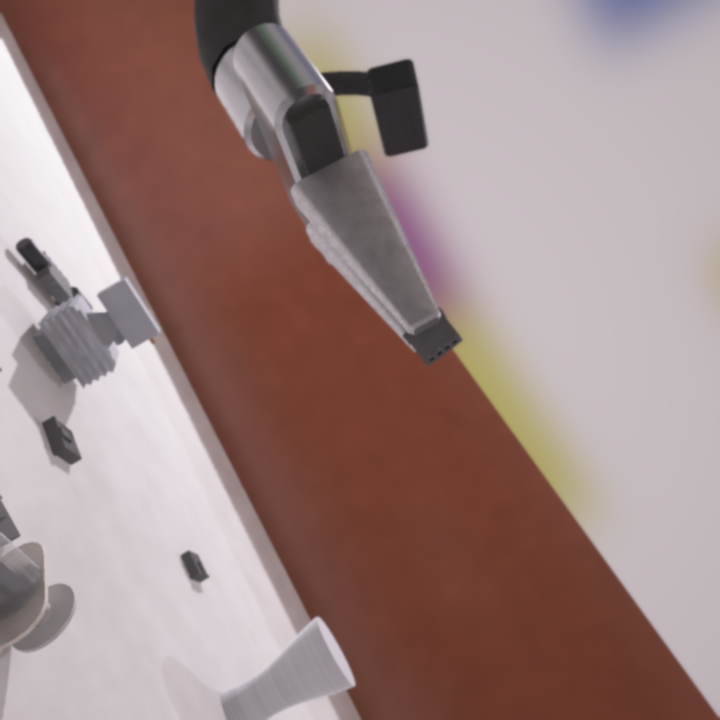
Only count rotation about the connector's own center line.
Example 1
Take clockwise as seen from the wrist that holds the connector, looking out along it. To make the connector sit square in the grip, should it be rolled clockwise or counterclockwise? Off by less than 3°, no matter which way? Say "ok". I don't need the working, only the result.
Counterclockwise

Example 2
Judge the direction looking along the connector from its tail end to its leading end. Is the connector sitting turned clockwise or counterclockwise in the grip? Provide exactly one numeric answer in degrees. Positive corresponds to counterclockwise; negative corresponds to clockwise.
-12

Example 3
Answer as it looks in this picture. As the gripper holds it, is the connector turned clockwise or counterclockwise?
Counterclockwise

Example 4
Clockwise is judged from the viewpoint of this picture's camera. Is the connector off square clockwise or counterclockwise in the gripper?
Counterclockwise
